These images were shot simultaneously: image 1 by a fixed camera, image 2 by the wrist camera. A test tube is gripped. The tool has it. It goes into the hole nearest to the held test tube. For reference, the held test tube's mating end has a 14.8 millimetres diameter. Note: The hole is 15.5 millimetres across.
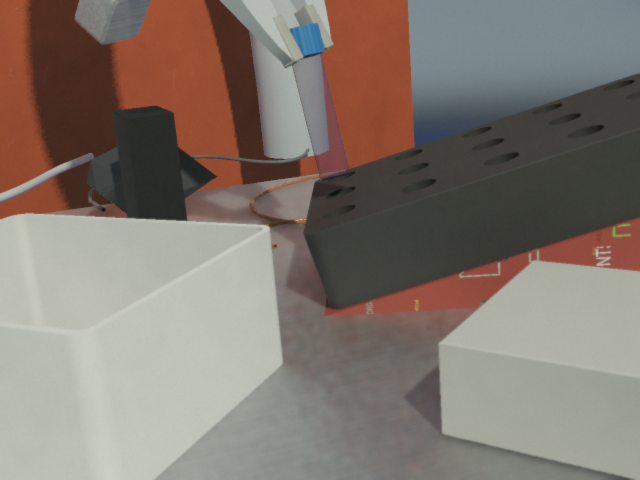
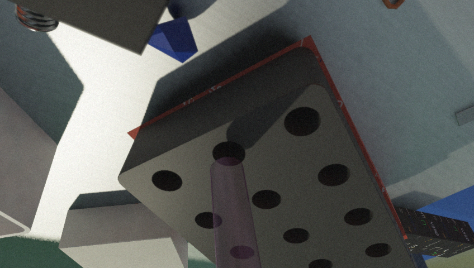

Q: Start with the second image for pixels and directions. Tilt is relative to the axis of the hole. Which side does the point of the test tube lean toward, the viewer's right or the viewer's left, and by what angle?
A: The viewer's left, 8°

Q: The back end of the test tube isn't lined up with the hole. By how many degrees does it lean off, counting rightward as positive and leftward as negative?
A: +8°

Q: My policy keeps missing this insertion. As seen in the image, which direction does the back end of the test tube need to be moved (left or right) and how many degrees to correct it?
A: Left, 8 degrees
